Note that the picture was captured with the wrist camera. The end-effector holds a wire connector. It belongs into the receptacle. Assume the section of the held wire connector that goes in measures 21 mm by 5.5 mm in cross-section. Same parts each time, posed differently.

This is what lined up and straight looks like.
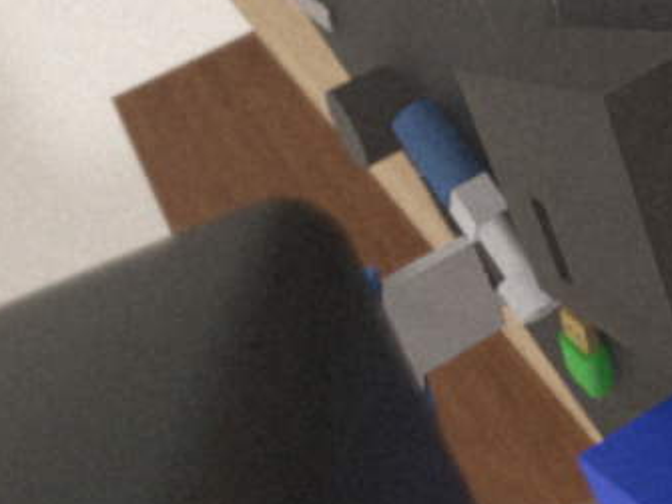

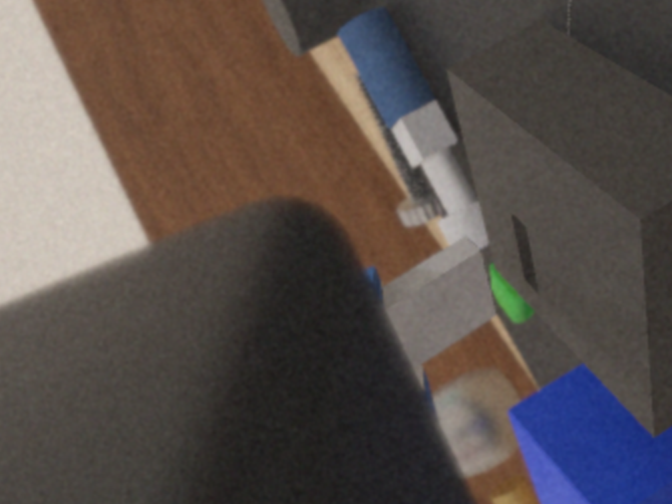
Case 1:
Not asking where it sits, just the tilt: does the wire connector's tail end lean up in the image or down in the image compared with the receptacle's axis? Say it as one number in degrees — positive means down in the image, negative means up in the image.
+3

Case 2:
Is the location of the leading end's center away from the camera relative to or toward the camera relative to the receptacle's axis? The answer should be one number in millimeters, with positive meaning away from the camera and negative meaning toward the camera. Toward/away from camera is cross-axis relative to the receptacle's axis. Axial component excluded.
+2.0

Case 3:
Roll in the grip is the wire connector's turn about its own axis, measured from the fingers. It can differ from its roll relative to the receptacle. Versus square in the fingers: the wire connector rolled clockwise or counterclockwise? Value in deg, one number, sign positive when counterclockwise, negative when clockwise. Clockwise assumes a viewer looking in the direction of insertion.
-21

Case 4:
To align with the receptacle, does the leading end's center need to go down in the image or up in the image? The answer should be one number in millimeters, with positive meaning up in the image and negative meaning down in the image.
-0.6
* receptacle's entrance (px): x=525, y=254
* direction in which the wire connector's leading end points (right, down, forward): [0.84, -0.50, 0.23]

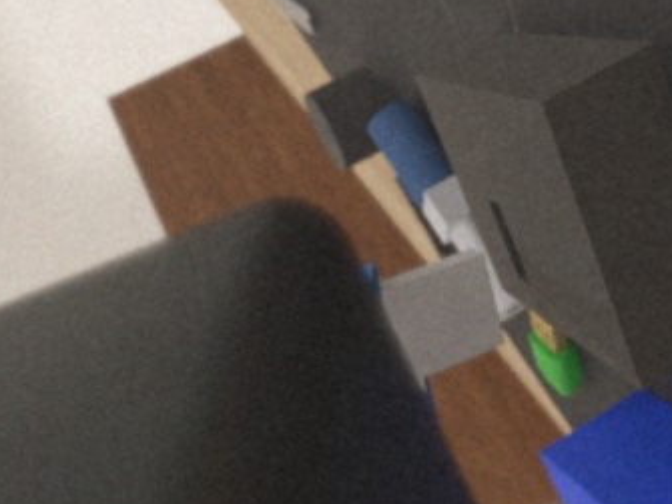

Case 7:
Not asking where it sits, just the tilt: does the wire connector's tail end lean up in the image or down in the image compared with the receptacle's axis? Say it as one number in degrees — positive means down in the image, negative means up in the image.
-8

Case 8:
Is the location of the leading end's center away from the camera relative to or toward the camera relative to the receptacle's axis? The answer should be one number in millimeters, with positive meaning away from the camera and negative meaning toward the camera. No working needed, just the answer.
-2.4

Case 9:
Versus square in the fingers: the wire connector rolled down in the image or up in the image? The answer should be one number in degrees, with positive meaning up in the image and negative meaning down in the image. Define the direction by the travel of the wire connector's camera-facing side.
+4

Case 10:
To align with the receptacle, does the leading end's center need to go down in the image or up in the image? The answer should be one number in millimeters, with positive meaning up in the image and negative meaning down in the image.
+7.8
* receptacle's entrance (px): x=509, y=242
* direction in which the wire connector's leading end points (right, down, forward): [0.91, -0.31, 0.28]

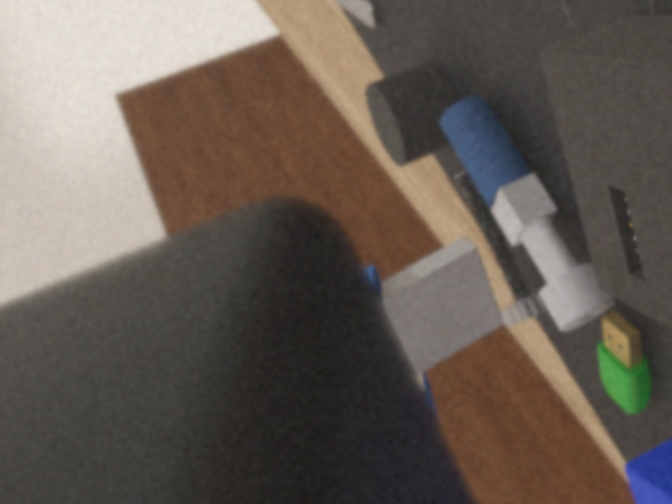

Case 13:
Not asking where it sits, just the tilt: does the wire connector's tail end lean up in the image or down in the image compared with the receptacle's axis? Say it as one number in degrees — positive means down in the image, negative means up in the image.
+5

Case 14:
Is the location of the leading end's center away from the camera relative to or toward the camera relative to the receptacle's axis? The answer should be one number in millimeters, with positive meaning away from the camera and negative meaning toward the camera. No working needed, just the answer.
+8.5

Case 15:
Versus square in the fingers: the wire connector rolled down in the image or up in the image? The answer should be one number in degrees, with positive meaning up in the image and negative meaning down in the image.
-9

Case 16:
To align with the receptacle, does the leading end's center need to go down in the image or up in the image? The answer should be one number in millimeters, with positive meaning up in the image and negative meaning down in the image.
-3.9
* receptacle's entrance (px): x=627, y=234
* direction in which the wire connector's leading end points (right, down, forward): [0.86, -0.47, 0.18]

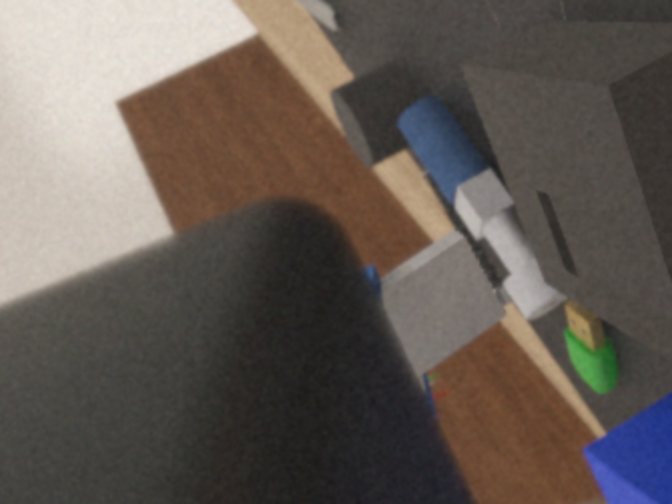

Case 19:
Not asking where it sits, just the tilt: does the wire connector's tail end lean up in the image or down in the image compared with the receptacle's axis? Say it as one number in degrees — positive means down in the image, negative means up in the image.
+5

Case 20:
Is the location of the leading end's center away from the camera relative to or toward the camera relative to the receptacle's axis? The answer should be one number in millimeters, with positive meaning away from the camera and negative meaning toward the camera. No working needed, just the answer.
-2.2

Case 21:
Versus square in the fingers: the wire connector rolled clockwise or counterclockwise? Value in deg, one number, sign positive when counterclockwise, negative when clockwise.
0

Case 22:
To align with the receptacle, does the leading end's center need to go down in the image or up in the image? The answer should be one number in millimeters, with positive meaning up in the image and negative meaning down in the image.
-1.0
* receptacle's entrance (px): x=557, y=233
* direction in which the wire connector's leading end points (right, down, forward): [0.83, -0.54, 0.14]

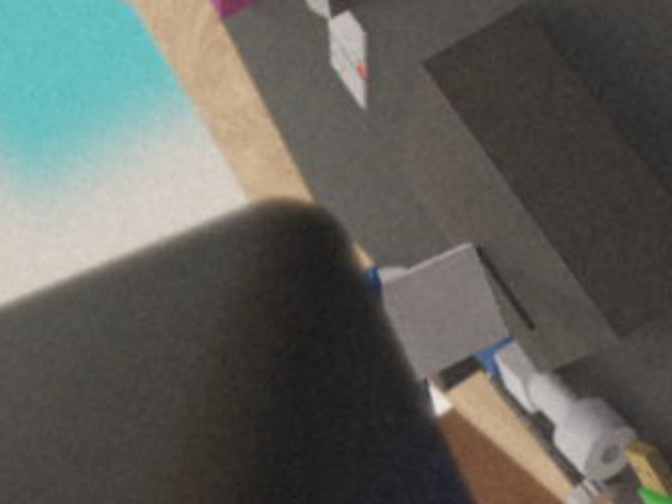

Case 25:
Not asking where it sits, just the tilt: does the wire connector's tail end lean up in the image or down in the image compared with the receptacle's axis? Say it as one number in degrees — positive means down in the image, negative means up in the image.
-7

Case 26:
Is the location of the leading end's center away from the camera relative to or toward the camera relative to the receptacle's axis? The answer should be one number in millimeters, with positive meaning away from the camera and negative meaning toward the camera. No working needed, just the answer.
-0.7

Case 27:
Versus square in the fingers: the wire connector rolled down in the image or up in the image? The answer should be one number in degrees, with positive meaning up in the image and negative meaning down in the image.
+15

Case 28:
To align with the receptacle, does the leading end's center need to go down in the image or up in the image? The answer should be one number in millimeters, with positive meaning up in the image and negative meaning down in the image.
-1.8
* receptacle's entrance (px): x=504, y=287
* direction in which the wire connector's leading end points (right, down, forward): [0.89, -0.38, 0.25]

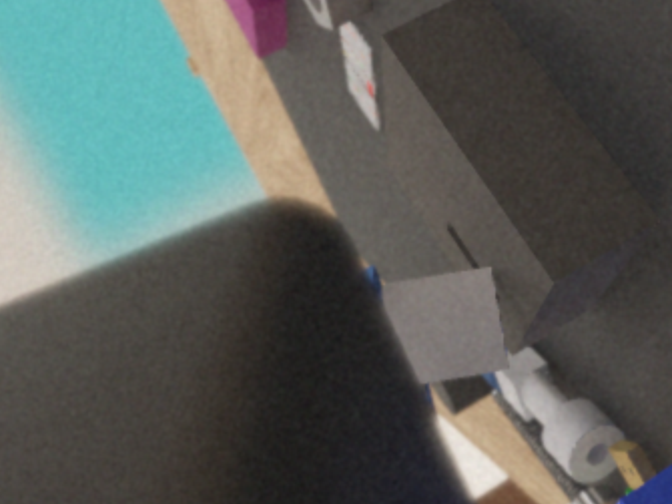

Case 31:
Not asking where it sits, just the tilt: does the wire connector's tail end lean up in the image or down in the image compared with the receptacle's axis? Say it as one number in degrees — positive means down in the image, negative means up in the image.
-20

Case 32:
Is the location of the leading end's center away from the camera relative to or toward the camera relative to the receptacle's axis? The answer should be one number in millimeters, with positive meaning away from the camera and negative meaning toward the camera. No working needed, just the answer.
-11.0

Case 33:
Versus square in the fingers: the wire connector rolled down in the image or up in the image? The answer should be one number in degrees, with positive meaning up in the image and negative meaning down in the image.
+27

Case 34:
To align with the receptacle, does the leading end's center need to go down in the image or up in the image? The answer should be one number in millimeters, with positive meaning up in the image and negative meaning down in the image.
+12.8
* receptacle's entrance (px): x=472, y=262
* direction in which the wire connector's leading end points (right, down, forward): [0.99, -0.16, 0.04]

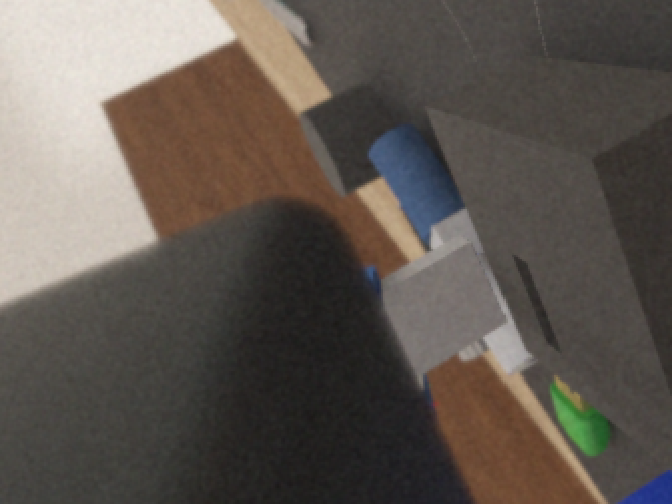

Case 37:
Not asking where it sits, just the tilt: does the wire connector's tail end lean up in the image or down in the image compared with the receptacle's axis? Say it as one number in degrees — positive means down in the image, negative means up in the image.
+1

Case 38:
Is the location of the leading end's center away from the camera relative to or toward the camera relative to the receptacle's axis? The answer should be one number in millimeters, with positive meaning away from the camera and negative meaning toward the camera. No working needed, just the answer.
+17.7

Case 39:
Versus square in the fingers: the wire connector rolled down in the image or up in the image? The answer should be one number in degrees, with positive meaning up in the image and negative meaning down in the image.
0

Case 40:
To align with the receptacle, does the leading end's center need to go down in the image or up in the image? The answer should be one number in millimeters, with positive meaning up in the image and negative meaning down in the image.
-9.6
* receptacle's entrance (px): x=536, y=304
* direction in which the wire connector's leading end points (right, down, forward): [0.86, -0.49, 0.15]
